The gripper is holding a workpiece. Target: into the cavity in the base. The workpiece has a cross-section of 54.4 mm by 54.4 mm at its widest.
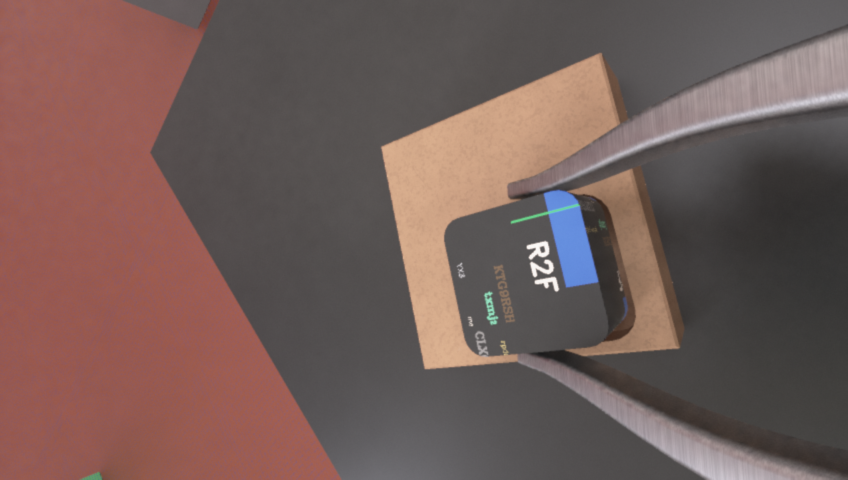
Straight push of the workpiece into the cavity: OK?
Yes. It's lined up and straight, so push it straight in.
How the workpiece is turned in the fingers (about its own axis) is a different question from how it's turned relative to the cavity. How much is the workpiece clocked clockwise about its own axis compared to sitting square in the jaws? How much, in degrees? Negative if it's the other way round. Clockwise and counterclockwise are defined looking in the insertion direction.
-10
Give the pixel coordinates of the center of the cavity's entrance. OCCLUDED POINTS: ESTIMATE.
(548, 274)
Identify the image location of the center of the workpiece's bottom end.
(550, 268)
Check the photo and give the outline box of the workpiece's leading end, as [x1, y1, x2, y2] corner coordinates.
[482, 192, 632, 337]
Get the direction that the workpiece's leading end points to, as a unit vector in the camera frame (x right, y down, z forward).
[0.54, -0.01, 0.84]
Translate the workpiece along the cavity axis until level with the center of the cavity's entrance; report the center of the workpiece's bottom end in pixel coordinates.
(550, 268)
